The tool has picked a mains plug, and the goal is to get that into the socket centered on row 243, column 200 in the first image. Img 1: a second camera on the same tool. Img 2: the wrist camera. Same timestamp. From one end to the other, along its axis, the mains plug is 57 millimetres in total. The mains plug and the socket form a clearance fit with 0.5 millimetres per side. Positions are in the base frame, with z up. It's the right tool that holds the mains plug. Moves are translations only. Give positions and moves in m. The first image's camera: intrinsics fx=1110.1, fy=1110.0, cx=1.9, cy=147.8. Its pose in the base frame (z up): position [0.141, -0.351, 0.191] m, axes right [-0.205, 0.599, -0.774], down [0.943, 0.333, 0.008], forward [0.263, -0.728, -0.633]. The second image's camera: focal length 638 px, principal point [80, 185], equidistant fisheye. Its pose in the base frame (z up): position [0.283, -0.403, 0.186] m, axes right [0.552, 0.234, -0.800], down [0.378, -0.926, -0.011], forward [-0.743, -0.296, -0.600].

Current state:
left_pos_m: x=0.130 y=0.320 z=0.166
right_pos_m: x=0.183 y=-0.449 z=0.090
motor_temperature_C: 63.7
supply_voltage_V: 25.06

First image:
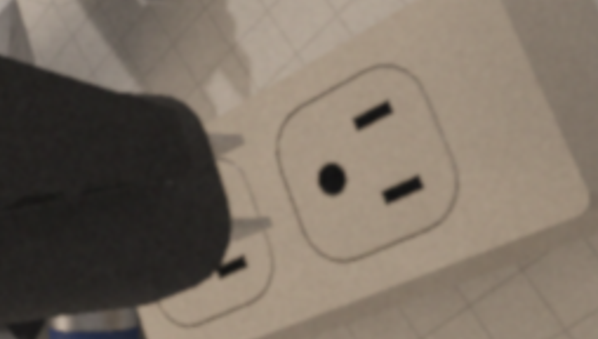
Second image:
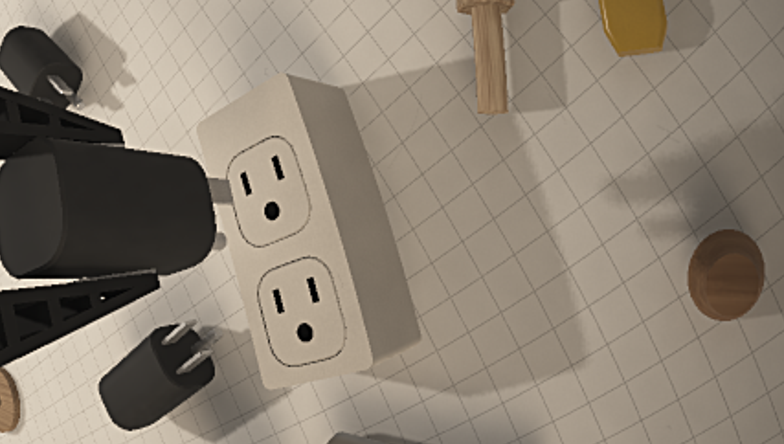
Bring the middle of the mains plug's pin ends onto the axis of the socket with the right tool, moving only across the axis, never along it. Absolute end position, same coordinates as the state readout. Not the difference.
x=0.201 y=-0.471 z=0.090
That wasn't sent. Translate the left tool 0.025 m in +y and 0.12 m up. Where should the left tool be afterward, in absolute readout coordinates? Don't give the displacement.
x=0.130 y=0.345 z=0.286
